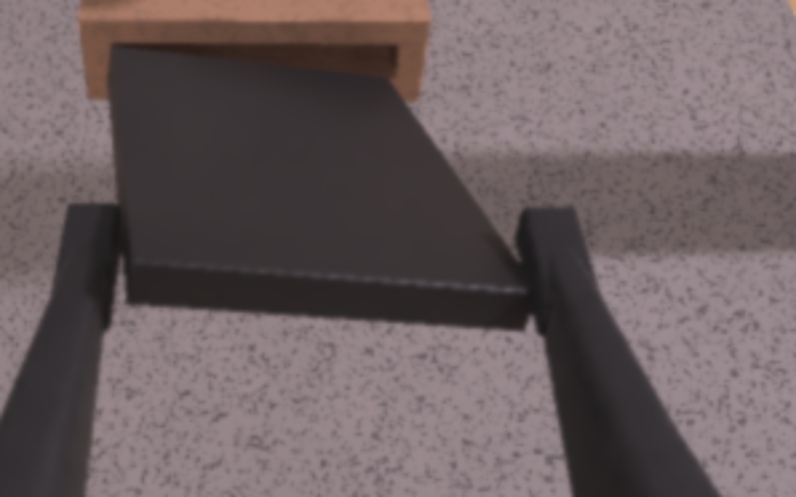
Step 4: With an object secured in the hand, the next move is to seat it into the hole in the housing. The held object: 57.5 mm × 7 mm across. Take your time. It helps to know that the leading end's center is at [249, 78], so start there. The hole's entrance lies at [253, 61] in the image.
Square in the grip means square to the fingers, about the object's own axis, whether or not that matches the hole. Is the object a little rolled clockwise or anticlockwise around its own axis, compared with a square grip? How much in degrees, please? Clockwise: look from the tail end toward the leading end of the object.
clockwise, 10°

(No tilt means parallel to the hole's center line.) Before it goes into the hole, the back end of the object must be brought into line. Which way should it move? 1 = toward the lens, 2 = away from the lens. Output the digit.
2

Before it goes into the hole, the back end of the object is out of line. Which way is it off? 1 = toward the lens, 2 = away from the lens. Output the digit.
1

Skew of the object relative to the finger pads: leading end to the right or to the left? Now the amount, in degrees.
left, 9°

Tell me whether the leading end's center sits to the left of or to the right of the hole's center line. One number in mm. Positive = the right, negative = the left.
-1

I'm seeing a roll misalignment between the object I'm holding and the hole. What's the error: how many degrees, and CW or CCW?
11° CW

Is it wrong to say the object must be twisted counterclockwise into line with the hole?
No

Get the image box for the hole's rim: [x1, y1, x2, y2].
[110, 44, 397, 79]

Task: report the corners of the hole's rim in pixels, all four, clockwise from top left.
[110, 44], [397, 45], [393, 79], [113, 77]

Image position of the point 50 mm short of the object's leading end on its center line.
[294, 189]

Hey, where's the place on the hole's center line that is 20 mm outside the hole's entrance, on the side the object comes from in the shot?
[252, 122]

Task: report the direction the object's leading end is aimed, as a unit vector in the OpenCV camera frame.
[-0.12, -0.52, 0.85]

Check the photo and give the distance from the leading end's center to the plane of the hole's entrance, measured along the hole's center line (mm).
6 mm

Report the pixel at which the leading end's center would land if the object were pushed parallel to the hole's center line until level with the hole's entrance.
[250, 61]
